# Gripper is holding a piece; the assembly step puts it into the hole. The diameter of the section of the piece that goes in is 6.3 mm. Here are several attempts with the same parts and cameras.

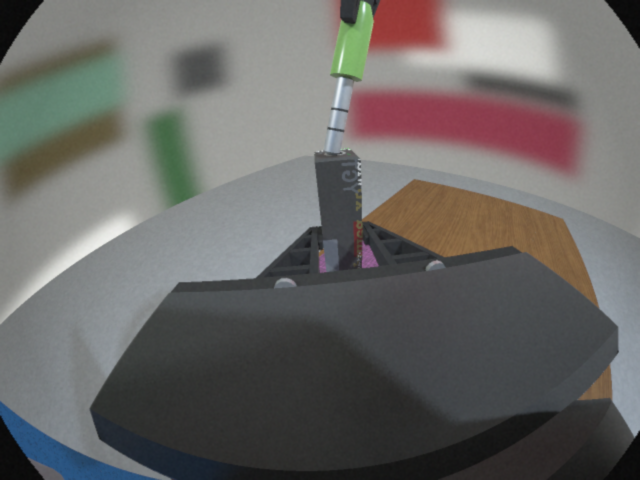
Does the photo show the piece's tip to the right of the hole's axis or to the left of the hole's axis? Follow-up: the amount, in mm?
1.4 mm left
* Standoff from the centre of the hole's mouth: 1.1 mm

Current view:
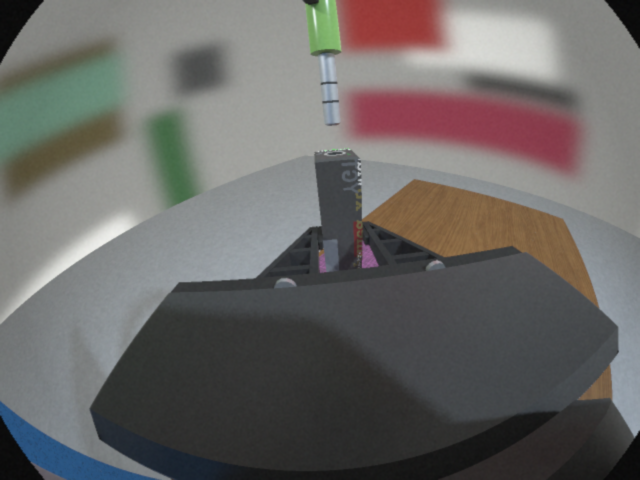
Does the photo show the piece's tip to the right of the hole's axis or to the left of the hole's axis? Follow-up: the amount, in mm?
0.0 mm
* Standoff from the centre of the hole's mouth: 11.6 mm

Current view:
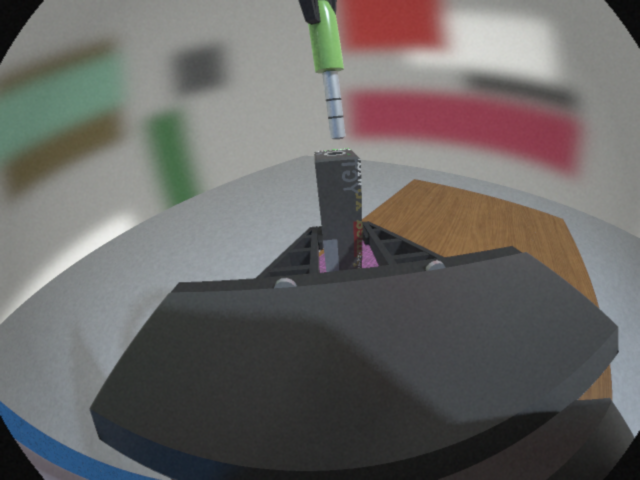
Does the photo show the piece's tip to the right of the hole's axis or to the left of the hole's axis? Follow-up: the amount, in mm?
1.8 mm right
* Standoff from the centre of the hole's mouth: 5.2 mm
